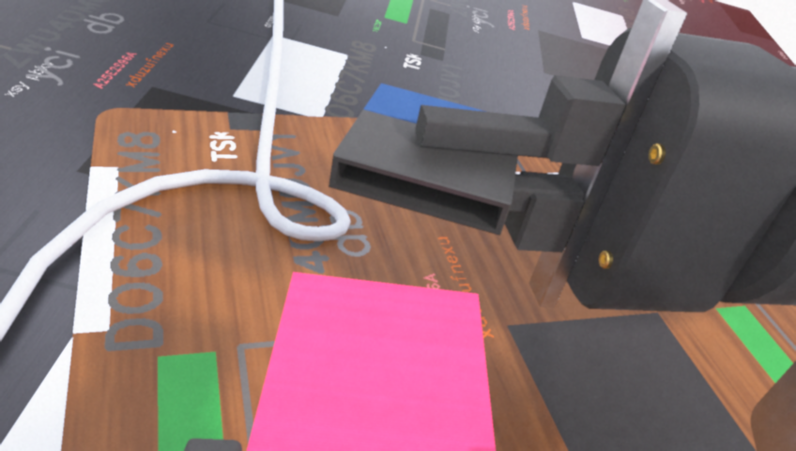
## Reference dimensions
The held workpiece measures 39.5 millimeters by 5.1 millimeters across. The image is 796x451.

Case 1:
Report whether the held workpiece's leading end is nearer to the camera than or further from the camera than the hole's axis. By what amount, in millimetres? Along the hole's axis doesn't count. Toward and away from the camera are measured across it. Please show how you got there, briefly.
Tip at (385, 291), hole at (417, 195)
Gap along the axis ≈ 27.0 mm
Pushed straight in, it lands at (410, 224)
Its miss has a component of 29.2 px further from the camera
Scale that way ≈ 3.4 px/mm
Offset = 29.2 / 3.4 = 8.6 mm
Final answer: further, 8.6 mm
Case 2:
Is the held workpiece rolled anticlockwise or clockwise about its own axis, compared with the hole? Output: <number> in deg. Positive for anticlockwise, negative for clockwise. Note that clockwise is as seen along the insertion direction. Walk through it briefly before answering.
Across its tip, its midline runs from (293, 280) to (475, 302)
Matched to the hole, that would run from (293, 276) to (474, 305)
So it's rolled about 3° anticlockwise
Final answer: +3
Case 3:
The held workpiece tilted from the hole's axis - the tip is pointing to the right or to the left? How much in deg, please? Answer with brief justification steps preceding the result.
Tip at (385, 291)
30 mm back along its center line: (376, 405)
If it were straight, that would be at (344, 397)
The difference has a component of 32.5 px to the right
At about 5.71 px/mm, that's 32.5 / 5.71 = 5.7 mm
Its rear end leans asin(5.7 / 30) = 11° that way, so its tip points to the left
Final answer: left, 11°
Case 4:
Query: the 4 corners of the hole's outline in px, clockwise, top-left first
(338, 161), (503, 207), (495, 229), (334, 184)
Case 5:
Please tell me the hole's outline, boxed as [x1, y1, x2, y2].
[334, 161, 503, 229]
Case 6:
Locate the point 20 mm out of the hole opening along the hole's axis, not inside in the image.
(399, 241)
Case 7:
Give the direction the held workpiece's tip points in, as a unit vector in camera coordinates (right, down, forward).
[0.03, -0.58, 0.82]
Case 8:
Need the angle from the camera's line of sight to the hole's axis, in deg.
32°
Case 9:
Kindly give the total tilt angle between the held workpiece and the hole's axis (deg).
11°
